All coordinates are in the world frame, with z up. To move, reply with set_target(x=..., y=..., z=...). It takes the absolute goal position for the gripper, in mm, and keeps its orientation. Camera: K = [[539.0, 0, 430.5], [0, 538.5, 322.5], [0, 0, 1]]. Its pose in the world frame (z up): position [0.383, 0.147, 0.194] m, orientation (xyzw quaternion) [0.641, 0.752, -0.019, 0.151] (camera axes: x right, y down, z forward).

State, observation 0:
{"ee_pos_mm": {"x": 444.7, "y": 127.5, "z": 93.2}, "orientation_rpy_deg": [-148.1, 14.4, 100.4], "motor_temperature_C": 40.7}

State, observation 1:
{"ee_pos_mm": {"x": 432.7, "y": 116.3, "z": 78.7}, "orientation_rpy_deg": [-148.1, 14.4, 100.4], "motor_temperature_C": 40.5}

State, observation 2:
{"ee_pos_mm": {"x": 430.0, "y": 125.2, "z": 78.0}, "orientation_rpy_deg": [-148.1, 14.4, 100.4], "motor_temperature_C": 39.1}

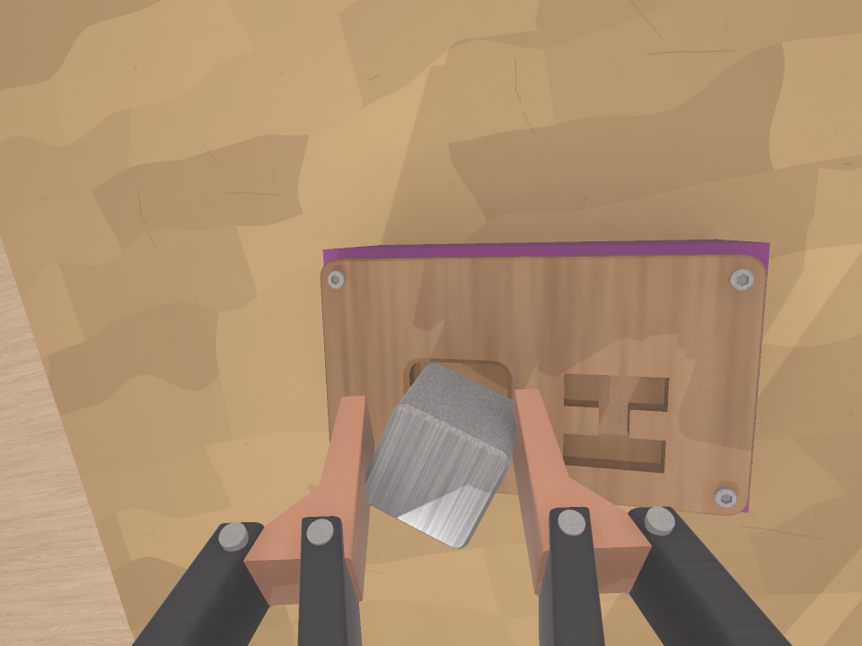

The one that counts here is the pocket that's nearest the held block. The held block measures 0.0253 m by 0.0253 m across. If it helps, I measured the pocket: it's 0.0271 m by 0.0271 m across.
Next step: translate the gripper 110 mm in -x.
set_target(x=320.0, y=125.2, z=78.0)
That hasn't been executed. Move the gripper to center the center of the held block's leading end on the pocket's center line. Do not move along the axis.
set_target(x=431.4, y=123.4, z=78.0)
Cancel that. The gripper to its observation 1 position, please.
set_target(x=432.7, y=116.3, z=78.7)
